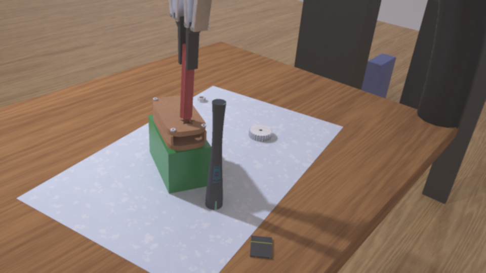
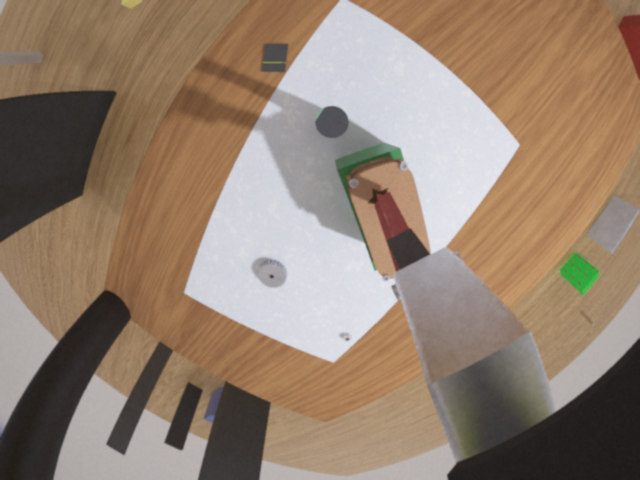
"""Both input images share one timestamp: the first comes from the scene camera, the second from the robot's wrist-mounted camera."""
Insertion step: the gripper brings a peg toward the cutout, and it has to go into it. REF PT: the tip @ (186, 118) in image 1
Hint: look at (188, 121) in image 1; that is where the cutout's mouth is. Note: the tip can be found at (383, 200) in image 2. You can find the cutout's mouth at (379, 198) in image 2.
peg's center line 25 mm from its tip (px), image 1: (187, 99)
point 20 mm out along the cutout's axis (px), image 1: (188, 107)
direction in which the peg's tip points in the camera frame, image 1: [-0.09, 0.91, 0.41]
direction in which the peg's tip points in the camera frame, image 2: [0.02, -0.53, 0.85]
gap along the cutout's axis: 3.9 mm
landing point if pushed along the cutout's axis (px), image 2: (382, 198)
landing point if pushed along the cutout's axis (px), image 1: (186, 121)
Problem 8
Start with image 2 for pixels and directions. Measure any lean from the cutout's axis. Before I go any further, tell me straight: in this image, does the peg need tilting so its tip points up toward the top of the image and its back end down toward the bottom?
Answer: No
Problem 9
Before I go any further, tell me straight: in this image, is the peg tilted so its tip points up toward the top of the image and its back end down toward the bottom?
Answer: Yes
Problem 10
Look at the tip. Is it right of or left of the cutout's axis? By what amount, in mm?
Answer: 2.2 mm right
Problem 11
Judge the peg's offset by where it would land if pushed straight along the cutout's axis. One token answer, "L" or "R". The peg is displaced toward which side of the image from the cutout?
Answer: R
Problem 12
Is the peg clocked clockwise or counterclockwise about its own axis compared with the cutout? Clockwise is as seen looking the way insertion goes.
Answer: counterclockwise
